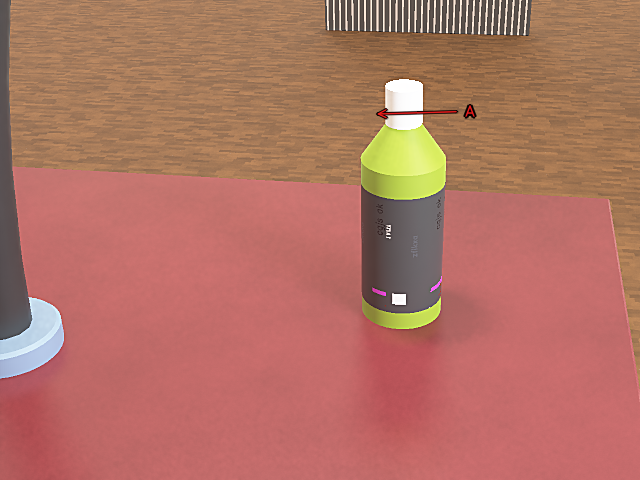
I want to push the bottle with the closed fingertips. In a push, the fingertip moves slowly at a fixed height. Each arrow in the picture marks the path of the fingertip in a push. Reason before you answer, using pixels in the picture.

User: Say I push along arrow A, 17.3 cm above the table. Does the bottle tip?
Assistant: Center of mass: (402, 223)
Path: (456, 111) to (378, 113)
The push is 17.3 cm up, and the edge of the base is 3.3 cm past the center of mass.
Tipping takes table friction over about 0.2, and most tables have more.
Answer: Yes.
